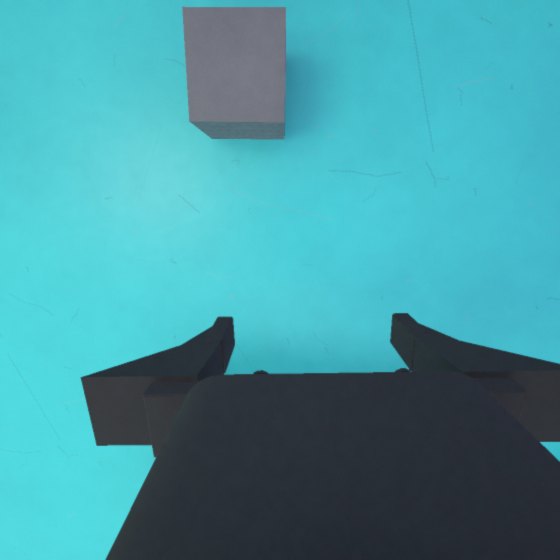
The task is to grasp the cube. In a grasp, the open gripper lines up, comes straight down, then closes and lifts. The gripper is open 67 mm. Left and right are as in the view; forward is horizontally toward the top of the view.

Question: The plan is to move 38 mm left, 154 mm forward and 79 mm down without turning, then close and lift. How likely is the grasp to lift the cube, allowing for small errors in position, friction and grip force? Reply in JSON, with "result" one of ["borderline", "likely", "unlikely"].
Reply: {"result": "unlikely"}

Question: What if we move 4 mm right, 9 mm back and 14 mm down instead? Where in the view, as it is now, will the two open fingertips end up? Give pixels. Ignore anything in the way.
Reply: [247, 336] and [386, 333]

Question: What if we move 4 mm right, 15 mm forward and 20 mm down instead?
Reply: [248, 285] and [388, 282]
